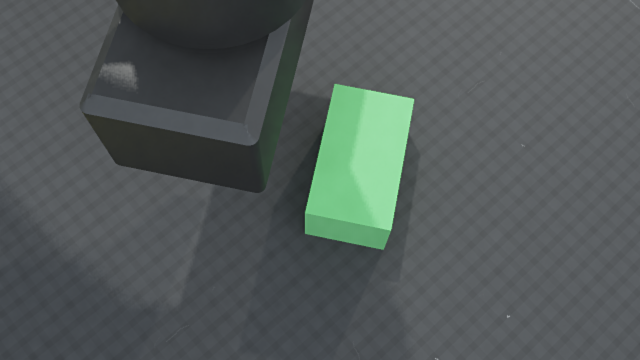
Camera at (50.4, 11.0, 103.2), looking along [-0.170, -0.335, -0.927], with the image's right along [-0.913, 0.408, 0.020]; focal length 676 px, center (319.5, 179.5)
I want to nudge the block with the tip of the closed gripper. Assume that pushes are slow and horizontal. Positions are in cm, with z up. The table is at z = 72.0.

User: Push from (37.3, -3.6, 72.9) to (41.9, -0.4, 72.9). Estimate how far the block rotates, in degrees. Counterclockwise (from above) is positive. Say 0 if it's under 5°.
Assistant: 0
